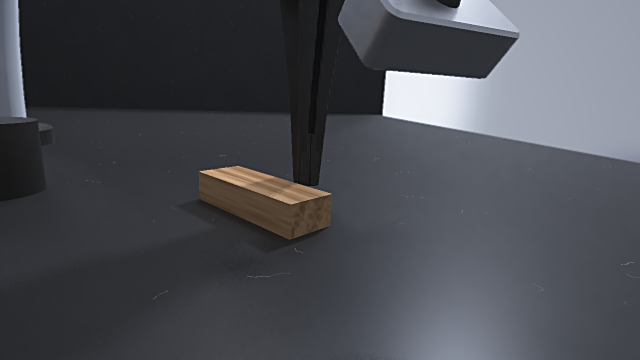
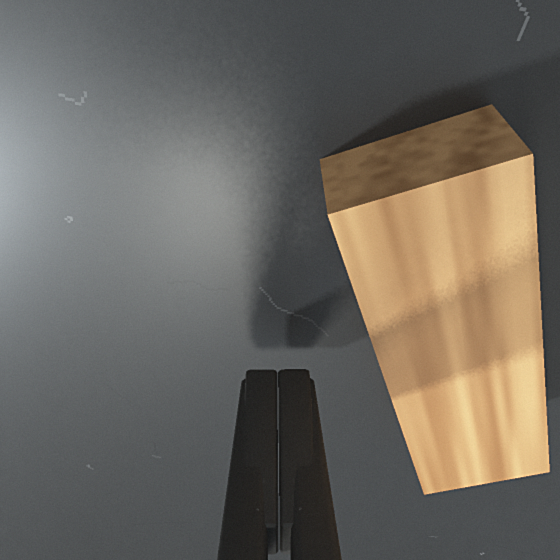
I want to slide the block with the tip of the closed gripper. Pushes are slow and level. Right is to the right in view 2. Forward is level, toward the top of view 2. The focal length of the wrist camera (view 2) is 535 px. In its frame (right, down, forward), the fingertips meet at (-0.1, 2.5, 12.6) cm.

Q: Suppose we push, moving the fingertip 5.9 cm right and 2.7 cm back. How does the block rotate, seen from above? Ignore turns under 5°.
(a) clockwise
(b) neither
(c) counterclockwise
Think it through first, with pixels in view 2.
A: The push goes from (277, 384) to (497, 447).
In view 2, it goes mostly right.
The center of mass is at (451, 338). Projected to the push's height, it's at (453, 343).
The push's line passes below the center of mass.
Pushing right, below the center of mass, turns it counterclockwise.
Answer: c
